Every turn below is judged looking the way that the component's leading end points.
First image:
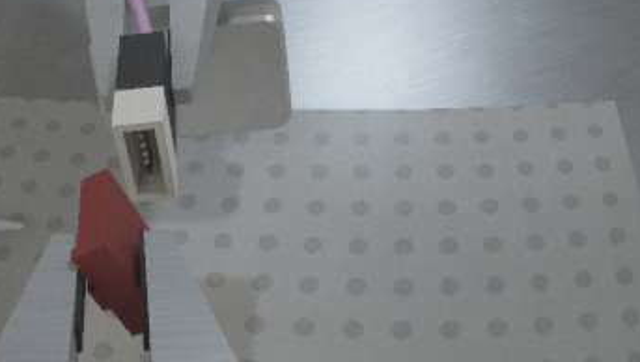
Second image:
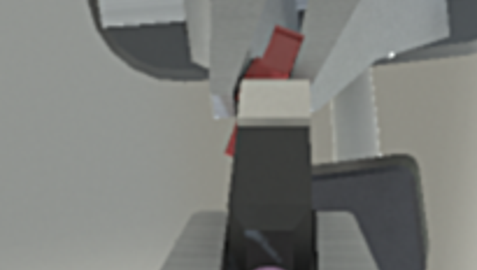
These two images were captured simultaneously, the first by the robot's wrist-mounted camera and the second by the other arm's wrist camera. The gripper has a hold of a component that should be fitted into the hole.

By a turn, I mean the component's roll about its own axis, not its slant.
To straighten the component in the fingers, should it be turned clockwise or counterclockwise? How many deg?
clockwise, 27 degrees
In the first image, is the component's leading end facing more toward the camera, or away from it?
away
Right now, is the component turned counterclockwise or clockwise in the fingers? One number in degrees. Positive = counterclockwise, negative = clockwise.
27
